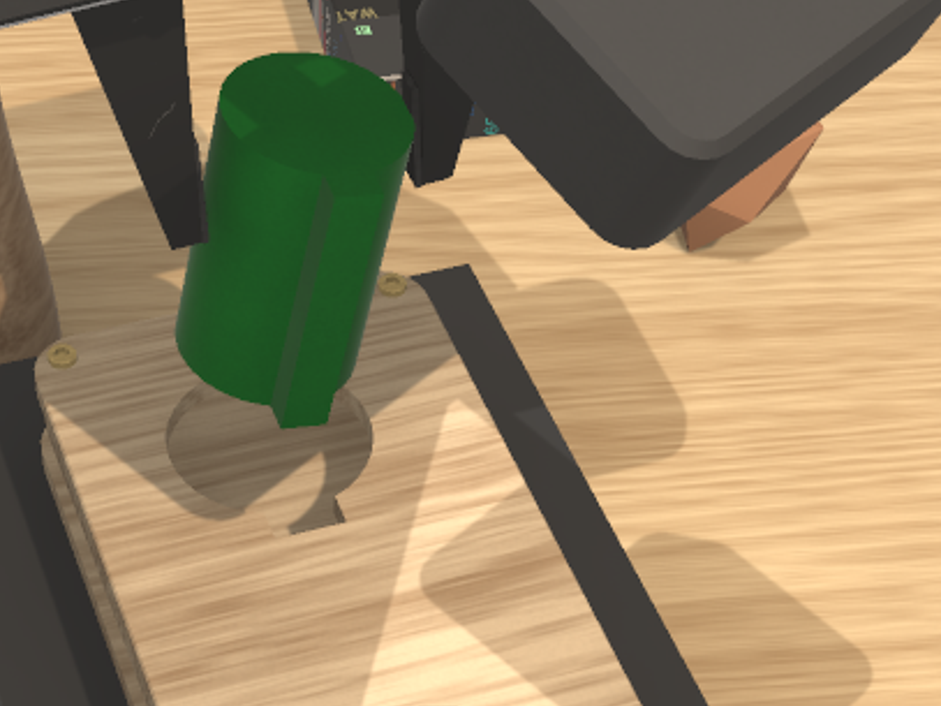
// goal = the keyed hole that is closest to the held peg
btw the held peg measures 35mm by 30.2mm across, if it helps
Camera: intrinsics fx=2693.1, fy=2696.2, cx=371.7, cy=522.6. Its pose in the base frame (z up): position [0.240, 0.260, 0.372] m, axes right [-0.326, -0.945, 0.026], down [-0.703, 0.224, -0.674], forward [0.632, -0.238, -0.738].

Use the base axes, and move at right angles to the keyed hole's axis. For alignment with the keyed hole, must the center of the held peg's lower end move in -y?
No

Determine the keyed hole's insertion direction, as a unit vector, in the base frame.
[0.00, 0.00, -1.00]

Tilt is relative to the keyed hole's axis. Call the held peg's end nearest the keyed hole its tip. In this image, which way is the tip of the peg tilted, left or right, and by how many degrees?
Left, 10 degrees

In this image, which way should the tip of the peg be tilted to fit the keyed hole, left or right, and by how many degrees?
Right, 10 degrees

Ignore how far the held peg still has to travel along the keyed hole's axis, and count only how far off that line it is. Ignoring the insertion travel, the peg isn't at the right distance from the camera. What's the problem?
It's too far from the camera.

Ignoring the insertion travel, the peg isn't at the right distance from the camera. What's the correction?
Bring it closer to the camera.

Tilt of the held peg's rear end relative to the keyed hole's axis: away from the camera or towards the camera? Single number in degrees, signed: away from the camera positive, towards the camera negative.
2

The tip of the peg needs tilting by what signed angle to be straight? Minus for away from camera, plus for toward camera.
-2°

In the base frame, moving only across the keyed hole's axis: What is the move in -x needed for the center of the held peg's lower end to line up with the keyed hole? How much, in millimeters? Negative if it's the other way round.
7.6

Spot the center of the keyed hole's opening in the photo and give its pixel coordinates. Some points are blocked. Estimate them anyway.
(269, 436)

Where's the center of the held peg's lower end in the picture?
(266, 342)

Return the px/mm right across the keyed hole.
6.0

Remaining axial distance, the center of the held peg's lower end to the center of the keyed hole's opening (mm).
14.0 mm

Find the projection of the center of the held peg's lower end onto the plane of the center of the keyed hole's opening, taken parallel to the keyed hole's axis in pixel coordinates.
(266, 403)

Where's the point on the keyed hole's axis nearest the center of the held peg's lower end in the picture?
(269, 376)
